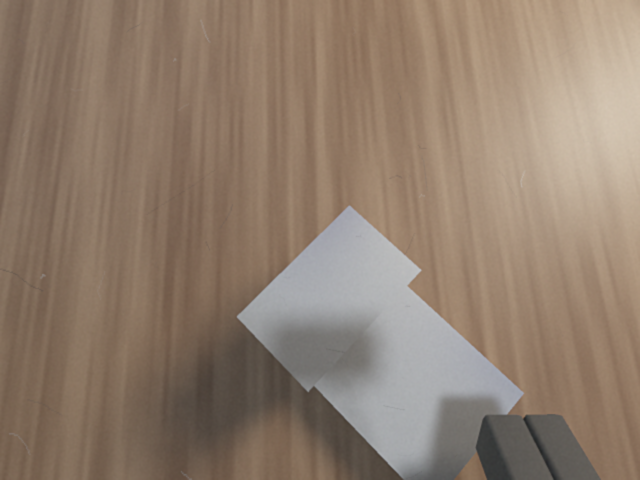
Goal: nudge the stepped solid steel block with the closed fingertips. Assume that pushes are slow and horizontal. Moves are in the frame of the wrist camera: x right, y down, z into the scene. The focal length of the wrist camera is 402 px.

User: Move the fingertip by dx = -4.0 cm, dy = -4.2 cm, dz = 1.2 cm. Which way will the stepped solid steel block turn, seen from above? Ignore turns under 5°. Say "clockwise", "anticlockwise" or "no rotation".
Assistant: anticlockwise
